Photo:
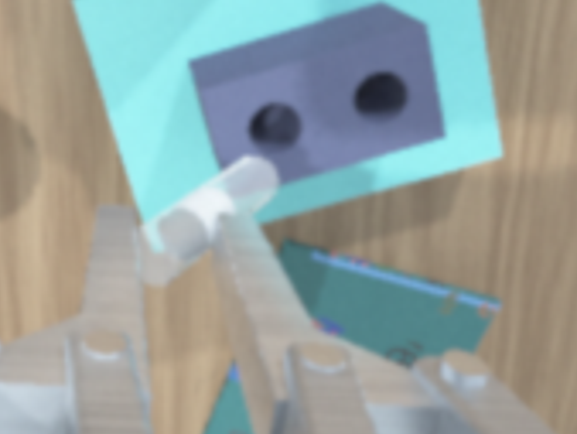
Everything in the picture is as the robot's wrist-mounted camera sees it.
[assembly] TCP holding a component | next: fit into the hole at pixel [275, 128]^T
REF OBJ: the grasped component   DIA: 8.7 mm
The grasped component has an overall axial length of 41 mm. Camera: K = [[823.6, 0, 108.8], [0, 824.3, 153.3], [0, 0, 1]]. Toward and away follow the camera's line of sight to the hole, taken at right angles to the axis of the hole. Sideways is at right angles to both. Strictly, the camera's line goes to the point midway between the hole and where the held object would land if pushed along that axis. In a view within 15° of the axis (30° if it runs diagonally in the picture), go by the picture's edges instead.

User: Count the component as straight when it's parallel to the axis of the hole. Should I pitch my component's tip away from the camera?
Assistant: No.

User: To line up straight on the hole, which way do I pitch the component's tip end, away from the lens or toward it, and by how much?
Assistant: Toward the lens, 20°

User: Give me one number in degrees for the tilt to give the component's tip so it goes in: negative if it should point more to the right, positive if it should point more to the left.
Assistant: +26°

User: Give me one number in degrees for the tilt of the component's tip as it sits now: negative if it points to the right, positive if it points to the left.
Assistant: -26°

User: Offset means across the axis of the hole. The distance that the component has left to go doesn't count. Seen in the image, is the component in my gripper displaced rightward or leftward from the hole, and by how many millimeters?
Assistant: Leftward, 7.8 mm

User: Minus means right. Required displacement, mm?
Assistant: -7.8 mm
